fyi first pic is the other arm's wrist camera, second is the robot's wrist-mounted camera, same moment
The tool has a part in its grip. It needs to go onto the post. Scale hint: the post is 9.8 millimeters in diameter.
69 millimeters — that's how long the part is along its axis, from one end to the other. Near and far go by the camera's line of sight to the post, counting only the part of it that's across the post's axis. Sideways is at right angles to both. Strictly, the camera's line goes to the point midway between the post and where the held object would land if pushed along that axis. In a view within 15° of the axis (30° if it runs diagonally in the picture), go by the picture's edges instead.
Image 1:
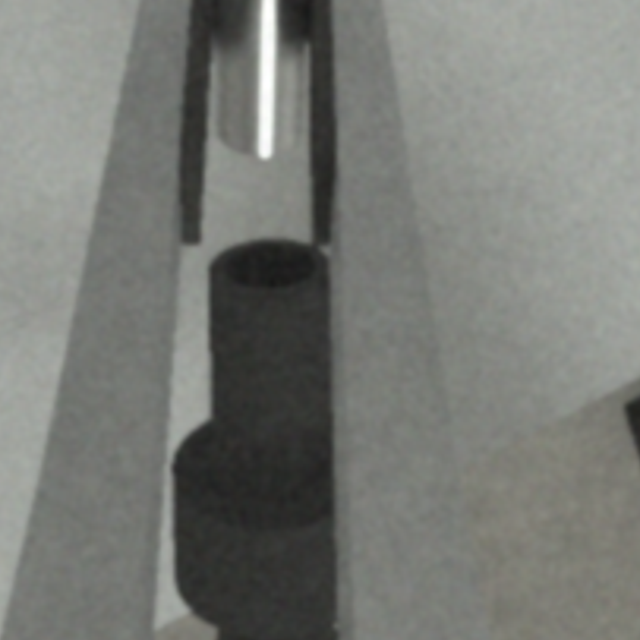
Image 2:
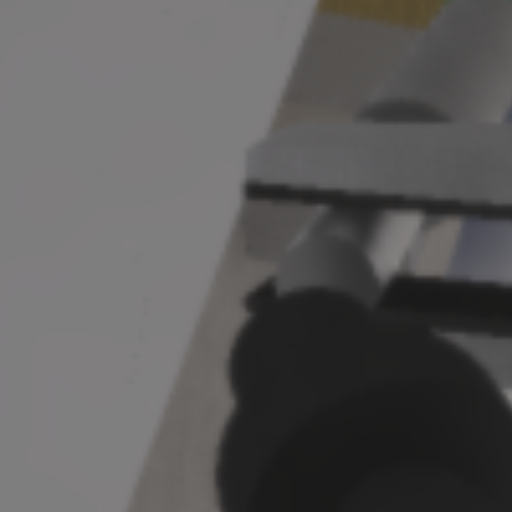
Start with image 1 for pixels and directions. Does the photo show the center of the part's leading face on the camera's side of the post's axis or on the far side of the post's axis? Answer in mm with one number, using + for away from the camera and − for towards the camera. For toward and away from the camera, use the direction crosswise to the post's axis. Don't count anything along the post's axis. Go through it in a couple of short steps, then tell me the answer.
Image 1: leading end at [270, 266], post at [258, 123]
Image 2: leading end at [310, 365], post at [326, 286]
Let g be the gap along the axis, d the offset away from image 1's camera, and s the offset to the right in image 1
s ≈ 1.7 mm
In image 1 it looks 15.5 mm out along the axis: 0.74 g - 0.67 d + 0.01 s = 15.5
In image 2 it looks 2.4 mm across the axis (right is positive): -0.85 d + 0.52 s = 2.4
Solving: g = 19.3 mm, d = -1.8 mm
Answer: -1.8

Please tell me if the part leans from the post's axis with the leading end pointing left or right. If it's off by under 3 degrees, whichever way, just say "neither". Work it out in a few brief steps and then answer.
Leading end at [270, 266]
30 mm back along its center line: [274, 512]
If it were straight, that would be at [265, 442]
The difference has a component of 10.0 px right
At about 8.45 px/mm, that's 10.0 / 8.45 = 1.2 mm
Its rear end leans asin(1.2 / 30) = 2° that way, so its leading end points left
Answer: neither

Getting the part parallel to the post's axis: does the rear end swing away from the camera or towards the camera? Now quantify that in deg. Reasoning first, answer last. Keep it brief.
Leading end at [270, 266]
30 mm back along its center line: [274, 512]
If it were straight, that would be at [265, 442]
The difference has a component of 81.0 px towards the camera
At about 7.7 px/mm, that's 81.0 / 7.7 = 10.5 mm
Its rear end leans asin(10.5 / 30) = 20° that way, so its leading end points away from the camera
Answer: Away, 20 degrees
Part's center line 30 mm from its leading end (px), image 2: [386, 498]
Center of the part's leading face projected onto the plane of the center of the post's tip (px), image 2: [346, 305]
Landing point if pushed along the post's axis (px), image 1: [274, 135]
